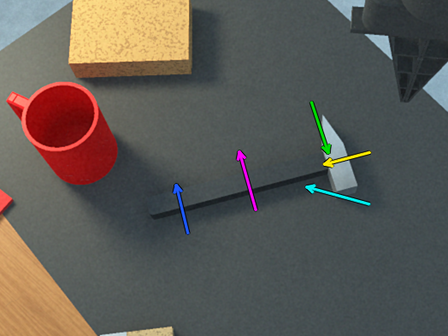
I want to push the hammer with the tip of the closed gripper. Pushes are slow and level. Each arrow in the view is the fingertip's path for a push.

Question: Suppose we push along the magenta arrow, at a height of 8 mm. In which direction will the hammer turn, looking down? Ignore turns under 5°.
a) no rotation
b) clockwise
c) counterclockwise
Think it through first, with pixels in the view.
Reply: The push goes from (255, 209) to (239, 151).
In the view, it goes mostly up.
The center of mass is at (323, 165).
The push's line passes left of the center of mass.
Pushing up, left of the center of mass, turns it clockwise.
Answer: b
